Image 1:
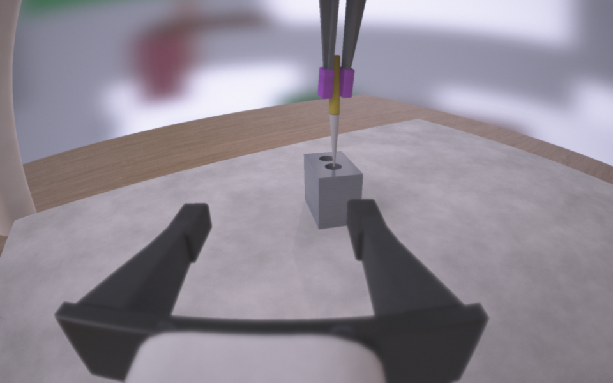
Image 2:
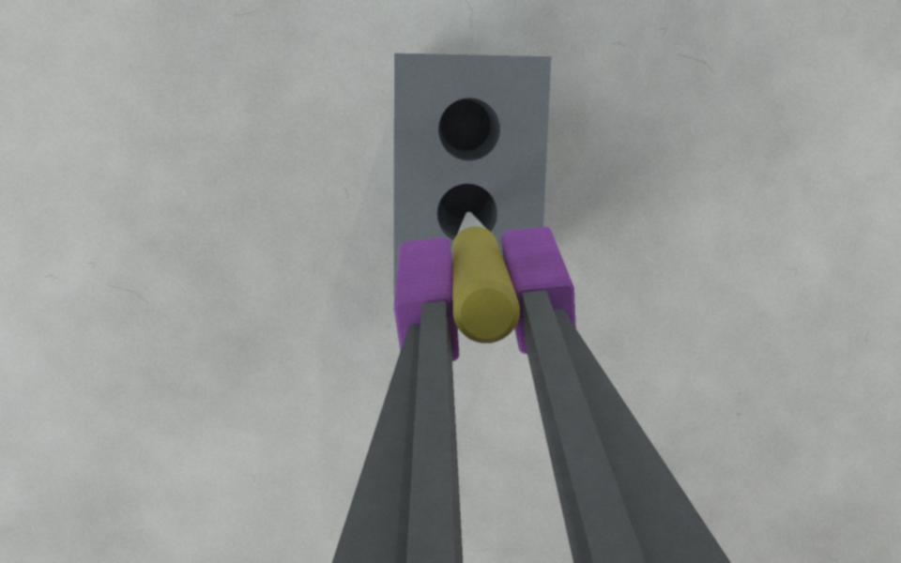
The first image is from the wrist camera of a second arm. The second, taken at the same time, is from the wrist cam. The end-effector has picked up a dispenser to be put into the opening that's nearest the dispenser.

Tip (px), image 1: (333, 166)
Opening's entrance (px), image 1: (333, 166)
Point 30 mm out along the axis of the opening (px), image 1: (333, 135)
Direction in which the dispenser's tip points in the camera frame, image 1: [0.02, 0.90, 0.44]
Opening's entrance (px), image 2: (467, 213)
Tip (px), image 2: (468, 215)
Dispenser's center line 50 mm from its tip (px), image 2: (475, 248)
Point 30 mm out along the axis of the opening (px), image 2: (470, 231)
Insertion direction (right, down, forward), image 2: [-0.01, -0.22, 0.97]
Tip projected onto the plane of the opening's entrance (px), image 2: (468, 215)
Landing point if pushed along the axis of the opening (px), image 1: (333, 166)
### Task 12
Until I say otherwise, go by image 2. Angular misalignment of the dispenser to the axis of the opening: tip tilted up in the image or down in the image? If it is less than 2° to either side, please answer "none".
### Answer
none
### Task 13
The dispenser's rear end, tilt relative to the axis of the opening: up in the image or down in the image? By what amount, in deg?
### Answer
0°
